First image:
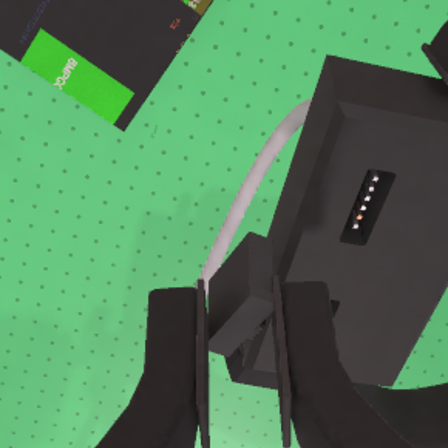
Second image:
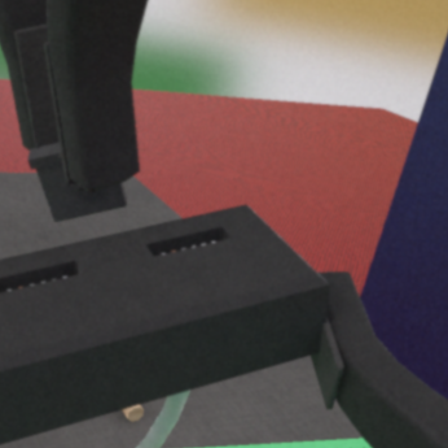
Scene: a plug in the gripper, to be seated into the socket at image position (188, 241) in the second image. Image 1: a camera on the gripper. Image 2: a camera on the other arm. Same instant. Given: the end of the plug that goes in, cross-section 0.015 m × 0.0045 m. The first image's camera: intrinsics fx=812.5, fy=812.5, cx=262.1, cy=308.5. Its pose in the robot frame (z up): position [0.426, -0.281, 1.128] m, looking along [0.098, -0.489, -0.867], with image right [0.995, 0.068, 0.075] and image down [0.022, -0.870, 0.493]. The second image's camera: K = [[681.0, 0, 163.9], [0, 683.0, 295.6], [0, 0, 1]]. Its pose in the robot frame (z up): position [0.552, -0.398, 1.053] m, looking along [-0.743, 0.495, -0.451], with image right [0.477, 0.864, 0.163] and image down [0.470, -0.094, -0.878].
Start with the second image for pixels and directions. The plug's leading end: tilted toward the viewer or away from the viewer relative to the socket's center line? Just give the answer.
Away

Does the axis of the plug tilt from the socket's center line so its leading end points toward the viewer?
No

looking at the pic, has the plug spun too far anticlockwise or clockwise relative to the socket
clockwise

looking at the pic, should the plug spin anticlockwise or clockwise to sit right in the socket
anticlockwise

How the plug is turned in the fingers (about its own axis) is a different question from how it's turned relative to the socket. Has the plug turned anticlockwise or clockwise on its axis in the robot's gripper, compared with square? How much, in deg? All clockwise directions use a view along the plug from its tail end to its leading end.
Clockwise, 30.4 deg

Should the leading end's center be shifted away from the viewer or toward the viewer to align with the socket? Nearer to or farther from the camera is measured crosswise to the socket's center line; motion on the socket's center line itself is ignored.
Toward

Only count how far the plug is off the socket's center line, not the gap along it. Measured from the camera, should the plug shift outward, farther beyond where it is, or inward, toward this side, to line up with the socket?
Inward

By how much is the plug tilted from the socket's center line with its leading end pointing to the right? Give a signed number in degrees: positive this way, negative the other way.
8.4

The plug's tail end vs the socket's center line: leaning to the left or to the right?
Left

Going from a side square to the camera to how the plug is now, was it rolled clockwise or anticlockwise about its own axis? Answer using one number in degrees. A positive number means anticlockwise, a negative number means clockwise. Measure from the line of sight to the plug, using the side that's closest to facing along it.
-9.4
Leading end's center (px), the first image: (239, 260)
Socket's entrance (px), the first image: (366, 208)
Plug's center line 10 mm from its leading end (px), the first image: (239, 306)
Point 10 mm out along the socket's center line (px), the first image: (376, 248)
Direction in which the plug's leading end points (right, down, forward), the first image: [-0.01, -0.80, 0.61]
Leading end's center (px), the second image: (91, 209)
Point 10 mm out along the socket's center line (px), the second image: (186, 192)
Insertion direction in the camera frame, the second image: [0.07, 0.82, 0.56]
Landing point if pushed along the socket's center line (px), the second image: (91, 215)
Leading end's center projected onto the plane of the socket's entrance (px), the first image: (239, 255)
